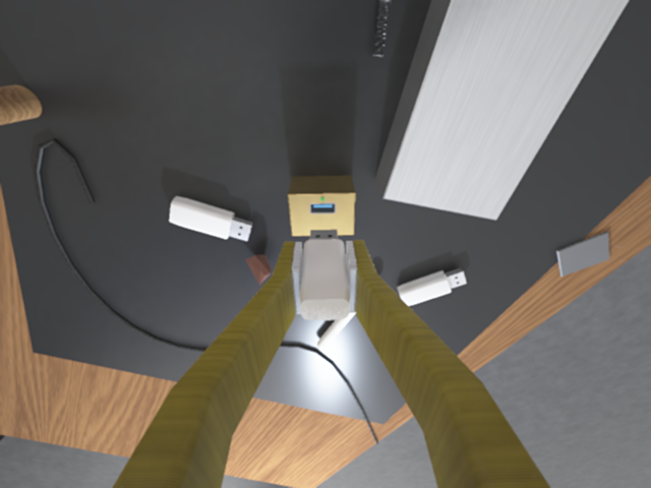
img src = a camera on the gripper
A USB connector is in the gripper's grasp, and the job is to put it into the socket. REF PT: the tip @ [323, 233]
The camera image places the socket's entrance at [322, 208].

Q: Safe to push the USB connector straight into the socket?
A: Yes. It's lined up and straight, so slide it straight in.
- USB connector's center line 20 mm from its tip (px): [324, 260]
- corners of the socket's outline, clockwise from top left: [310, 204], [334, 203], [334, 212], [310, 213]
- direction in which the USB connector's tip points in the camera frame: [-0.01, -0.55, 0.83]
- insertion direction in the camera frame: [-0.01, -0.55, 0.83]
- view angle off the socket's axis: 26°
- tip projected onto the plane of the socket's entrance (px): [323, 208]
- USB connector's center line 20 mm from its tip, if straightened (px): [324, 260]
